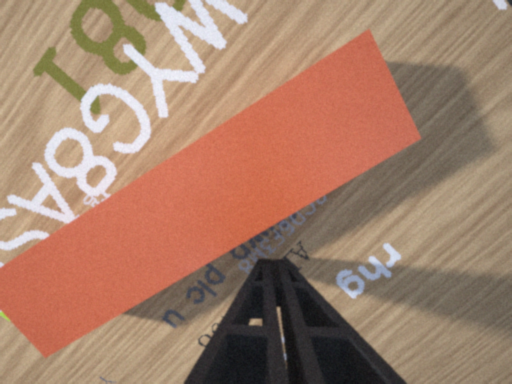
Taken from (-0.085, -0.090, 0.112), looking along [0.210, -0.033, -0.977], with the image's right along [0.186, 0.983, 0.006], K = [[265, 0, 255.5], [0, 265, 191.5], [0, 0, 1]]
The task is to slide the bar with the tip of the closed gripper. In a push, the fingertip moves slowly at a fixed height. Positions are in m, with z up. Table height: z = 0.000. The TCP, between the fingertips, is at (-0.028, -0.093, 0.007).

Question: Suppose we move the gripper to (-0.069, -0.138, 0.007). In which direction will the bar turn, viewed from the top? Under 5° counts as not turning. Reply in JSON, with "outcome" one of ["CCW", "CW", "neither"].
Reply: {"outcome": "CW"}

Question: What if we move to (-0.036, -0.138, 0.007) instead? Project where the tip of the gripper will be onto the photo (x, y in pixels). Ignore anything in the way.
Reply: (167, 269)

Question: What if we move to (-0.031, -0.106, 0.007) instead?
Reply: (242, 266)
